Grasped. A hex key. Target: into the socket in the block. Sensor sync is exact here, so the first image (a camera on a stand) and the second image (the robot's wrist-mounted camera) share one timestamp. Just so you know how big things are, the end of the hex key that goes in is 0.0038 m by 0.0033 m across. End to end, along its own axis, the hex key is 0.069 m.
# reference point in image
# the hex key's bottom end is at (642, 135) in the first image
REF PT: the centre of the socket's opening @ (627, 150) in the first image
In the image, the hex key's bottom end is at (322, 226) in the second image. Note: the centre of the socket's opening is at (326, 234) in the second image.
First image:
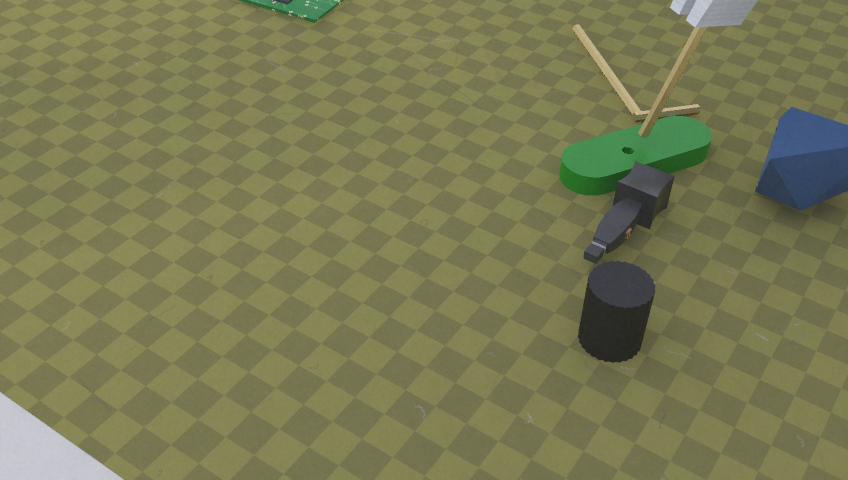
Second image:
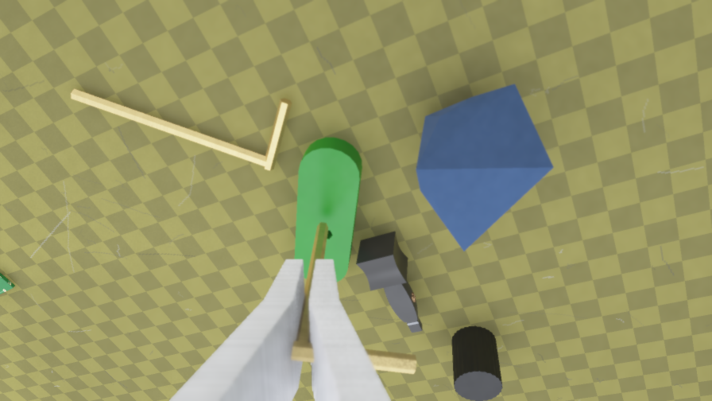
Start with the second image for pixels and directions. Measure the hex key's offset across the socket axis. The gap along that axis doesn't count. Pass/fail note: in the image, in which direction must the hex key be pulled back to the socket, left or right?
Right
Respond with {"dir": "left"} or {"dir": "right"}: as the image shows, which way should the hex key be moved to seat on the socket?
{"dir": "right"}
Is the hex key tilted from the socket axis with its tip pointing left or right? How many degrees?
Left, 3°
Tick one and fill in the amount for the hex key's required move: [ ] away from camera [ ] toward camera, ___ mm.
Away from camera, 6 mm
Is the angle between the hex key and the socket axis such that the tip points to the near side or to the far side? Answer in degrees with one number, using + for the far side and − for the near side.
16
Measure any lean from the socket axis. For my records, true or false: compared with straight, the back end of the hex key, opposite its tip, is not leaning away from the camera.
True
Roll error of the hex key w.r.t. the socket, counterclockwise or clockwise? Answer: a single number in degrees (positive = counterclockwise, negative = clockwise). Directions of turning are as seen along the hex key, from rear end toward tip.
-1
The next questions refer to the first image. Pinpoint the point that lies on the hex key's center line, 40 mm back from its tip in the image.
(698, 32)
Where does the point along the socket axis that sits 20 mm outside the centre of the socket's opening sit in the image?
(637, 100)
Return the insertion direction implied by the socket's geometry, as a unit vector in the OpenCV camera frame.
[-0.01, 0.74, 0.67]
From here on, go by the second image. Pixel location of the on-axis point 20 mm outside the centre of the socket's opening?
(315, 273)
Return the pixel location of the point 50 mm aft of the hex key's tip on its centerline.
(309, 307)
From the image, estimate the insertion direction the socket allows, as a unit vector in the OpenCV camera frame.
[0.12, -0.55, 0.83]
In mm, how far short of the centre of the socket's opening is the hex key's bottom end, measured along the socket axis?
4 mm
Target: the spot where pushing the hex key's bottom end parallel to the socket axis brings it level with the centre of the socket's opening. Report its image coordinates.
(324, 220)
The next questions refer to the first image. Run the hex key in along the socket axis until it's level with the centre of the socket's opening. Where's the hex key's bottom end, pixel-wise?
(640, 144)
